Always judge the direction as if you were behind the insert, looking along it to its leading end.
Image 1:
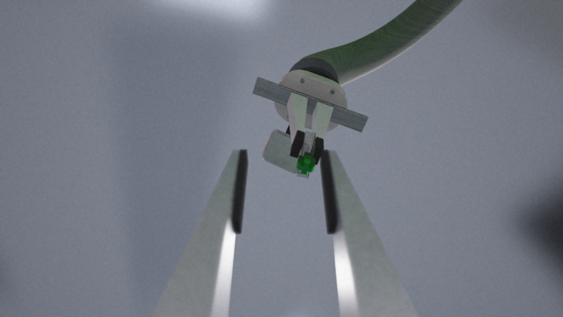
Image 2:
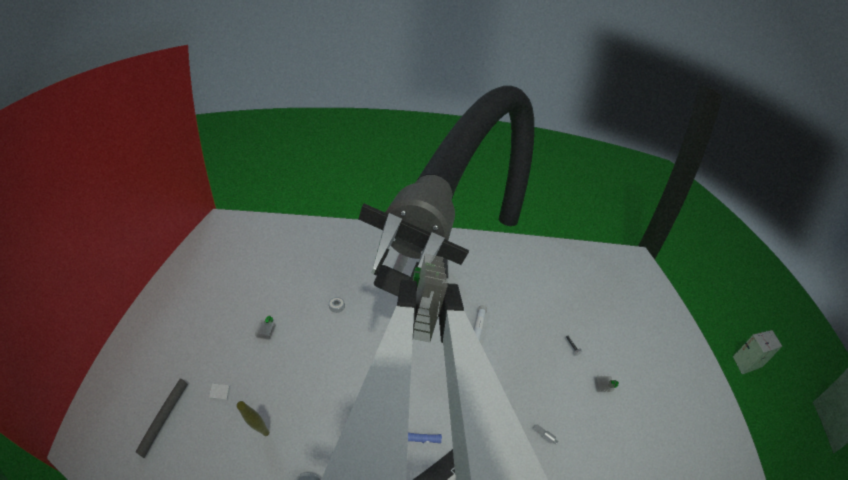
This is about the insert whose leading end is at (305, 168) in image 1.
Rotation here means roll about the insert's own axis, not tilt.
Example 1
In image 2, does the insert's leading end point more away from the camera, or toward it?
Away
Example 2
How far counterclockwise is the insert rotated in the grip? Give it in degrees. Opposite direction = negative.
-9
